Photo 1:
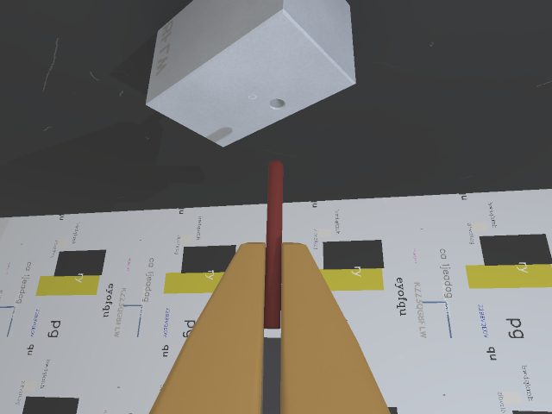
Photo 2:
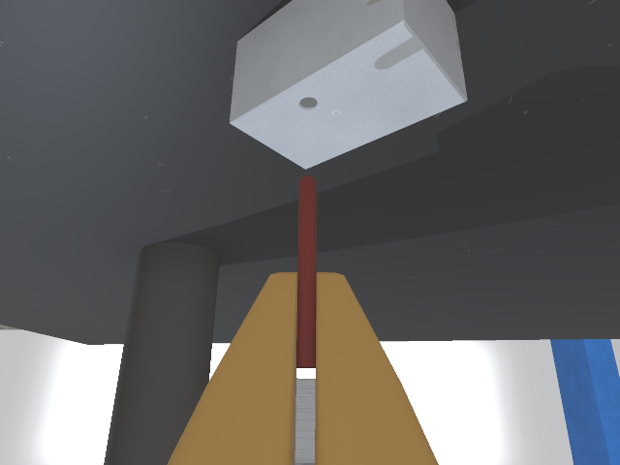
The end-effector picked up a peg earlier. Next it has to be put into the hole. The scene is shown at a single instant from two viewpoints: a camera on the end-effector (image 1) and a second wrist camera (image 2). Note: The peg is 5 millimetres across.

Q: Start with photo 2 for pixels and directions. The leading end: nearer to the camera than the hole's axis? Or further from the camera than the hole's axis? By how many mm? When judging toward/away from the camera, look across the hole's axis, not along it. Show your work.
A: Photo 2: leading end at (307, 176), hole at (309, 103)
Photo 1: leading end at (276, 160), hole at (277, 104)
Let g be the gap along the axis, d the offset away from photo 2's camera, and s the offset to the right in photo 2
s ≈ 0.1 mm
In photo 2 it looks 20.6 mm out along the axis: 0.78 g + 0.62 d = 20.6
In photo 1 it looks 18.5 mm out along the axis: 0.8 g - 0.6 d = 18.5
Solving: g = 24.7 mm, d = 2.1 mm
Answer: further, 2.1 mm
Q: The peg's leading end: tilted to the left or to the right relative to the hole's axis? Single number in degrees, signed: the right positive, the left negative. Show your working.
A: Leading end at (307, 176)
50 mm back along its center line: (306, 350)
If it were straight, that would be at (304, 350)
The difference has a component of 1.5 px to the right
At about 3.96 px/mm, that's 1.5 / 3.96 = 0.4 mm
Its back end leans asin(0.4 / 50) = 0° that way
Answer: 0
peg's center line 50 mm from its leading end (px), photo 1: (272, 313)
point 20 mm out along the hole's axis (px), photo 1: (276, 152)
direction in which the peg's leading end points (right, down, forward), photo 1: [0.02, -0.93, 0.38]
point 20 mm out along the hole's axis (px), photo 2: (308, 159)
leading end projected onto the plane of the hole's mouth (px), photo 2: (309, 108)
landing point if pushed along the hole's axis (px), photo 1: (276, 100)
